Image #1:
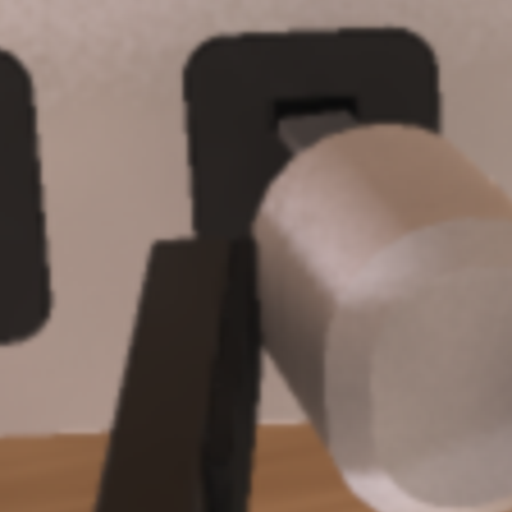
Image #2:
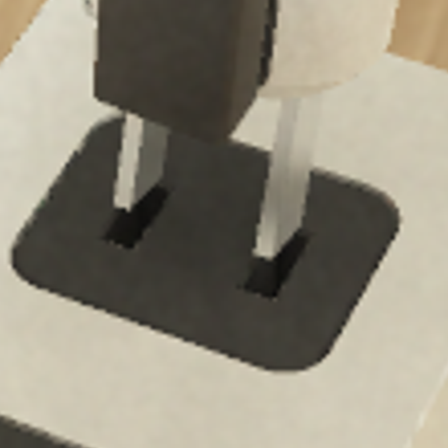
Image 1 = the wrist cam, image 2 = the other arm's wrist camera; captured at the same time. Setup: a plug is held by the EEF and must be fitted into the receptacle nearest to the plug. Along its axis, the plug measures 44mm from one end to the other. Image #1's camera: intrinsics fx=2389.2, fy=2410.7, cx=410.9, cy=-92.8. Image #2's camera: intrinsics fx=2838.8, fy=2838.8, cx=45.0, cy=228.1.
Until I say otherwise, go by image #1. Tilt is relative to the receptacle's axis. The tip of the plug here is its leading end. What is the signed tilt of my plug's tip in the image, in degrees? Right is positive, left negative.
-16.3°
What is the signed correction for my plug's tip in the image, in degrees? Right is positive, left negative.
16.3°
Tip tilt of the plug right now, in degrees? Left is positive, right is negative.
+16.3°
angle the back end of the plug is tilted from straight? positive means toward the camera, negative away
+2.8°
